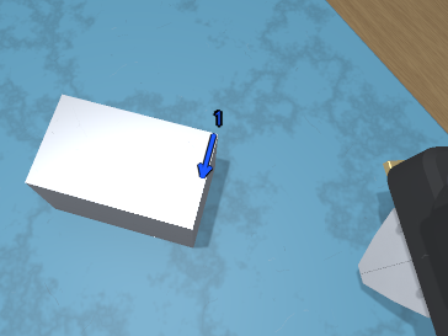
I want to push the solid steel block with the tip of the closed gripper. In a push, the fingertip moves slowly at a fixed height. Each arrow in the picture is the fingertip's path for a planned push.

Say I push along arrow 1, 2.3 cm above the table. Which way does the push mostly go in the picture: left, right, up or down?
down

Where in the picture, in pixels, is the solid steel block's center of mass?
(130, 174)

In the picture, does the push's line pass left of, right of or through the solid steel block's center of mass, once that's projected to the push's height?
Right of it

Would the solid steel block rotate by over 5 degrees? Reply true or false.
true
